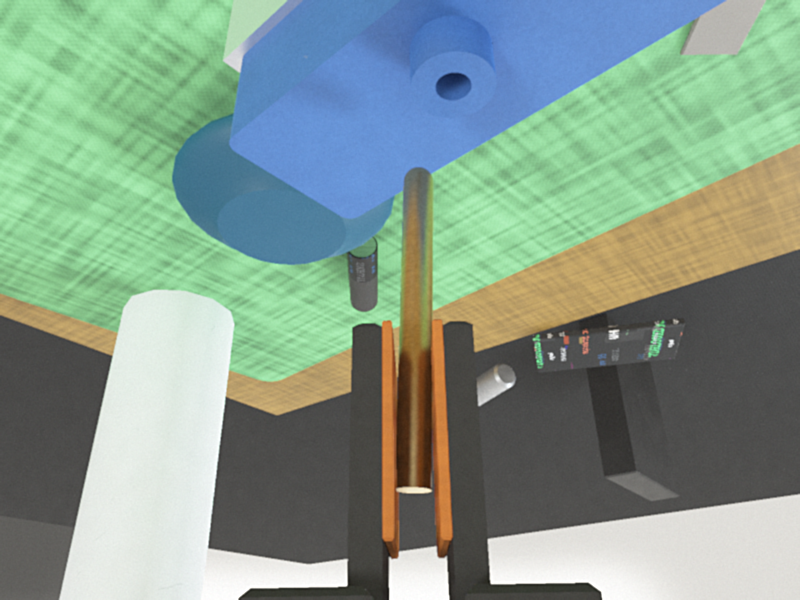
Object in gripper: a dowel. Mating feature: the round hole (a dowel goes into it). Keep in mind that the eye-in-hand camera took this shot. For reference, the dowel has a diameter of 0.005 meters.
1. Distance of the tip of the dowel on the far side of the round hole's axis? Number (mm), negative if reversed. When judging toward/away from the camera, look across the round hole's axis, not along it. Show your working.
Tip at (418, 169), round hole at (453, 86)
Gap along the axis ≈ 0.2 mm
Pushed straight in, it lands at (418, 168)
Its miss has a component of 79.1 px away from the camera
Scale that way ≈ 4.61 px/mm
Offset = 79.1 / 4.61 = 17.2 mm
=> 17.2
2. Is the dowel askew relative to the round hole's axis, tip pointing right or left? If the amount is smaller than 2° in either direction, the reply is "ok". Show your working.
Tip at (418, 169)
50 mm back along its center line: (413, 475)
If it were straight, that would be at (428, 467)
The difference has a component of 17.3 px left
At about 7.53 px/mm, that's 17.3 / 7.53 = 2.3 mm
Its rear end leans asin(2.3 / 50) = 3° that way, so its tip points right
=> right
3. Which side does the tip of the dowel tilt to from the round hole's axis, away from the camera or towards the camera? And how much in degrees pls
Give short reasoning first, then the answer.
If it were straight, the dowel would be seen about 49° from end-on
It's seen about 55° from end-on
Its rear end leans 55 - 49 = 6° away from the camera, so its tip points towards the camera
=> towards, 6°
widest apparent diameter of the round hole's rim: 36 px
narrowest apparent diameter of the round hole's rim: 28 px
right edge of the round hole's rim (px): (471, 85)
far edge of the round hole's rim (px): (453, 100)
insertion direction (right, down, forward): [-0.01, -0.87, 0.50]
